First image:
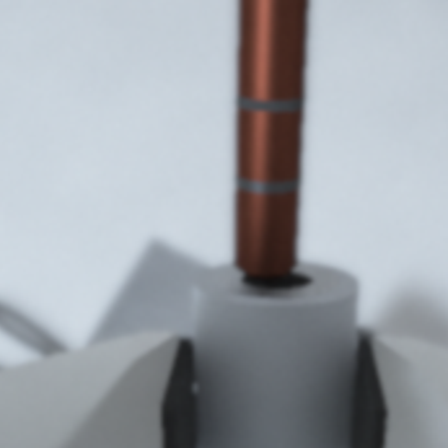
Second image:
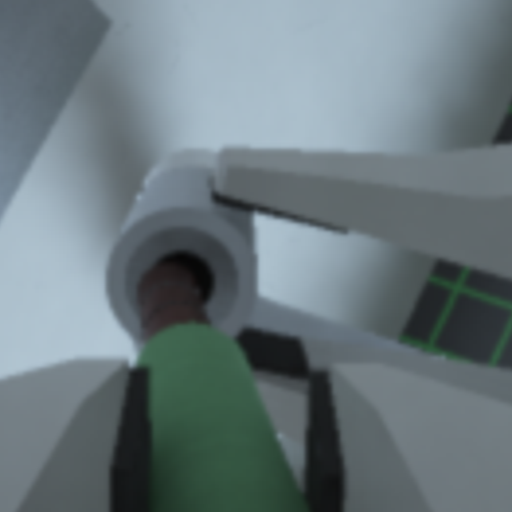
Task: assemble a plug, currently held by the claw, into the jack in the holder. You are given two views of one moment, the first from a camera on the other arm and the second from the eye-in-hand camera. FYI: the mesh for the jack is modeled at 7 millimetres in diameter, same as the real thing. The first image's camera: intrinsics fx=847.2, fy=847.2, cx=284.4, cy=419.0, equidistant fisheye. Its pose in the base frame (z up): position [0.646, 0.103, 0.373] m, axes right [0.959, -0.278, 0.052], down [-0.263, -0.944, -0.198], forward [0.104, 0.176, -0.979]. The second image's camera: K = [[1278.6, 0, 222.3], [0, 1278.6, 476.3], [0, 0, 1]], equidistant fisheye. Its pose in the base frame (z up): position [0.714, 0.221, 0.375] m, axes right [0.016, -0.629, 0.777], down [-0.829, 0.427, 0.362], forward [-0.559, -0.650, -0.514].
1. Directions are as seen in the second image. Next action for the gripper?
Swing the plug's rear end 7° left, pivoting on its tip. Shift the plug 1.6 mm right and 0.8 mm up in the image. Then slide it straight in.
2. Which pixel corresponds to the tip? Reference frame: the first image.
(265, 271)
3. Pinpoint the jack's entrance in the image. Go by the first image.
(276, 280)
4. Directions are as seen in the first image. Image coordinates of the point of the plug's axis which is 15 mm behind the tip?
(269, 120)
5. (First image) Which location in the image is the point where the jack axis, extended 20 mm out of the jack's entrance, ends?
(281, 69)
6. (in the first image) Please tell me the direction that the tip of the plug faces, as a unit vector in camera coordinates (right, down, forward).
[-0.04, 0.84, 0.54]
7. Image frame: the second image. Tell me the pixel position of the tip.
(166, 290)
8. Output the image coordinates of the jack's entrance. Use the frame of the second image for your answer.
(181, 282)
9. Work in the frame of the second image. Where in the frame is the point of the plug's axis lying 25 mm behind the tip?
(185, 361)
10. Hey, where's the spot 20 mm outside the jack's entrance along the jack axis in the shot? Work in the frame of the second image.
(172, 333)
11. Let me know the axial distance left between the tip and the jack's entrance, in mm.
0.4
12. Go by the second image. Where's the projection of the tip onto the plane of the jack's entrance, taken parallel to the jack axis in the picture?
(166, 289)
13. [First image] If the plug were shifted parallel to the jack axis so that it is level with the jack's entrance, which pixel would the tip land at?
(265, 275)
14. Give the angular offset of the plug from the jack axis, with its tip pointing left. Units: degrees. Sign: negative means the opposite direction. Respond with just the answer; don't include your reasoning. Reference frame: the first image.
1
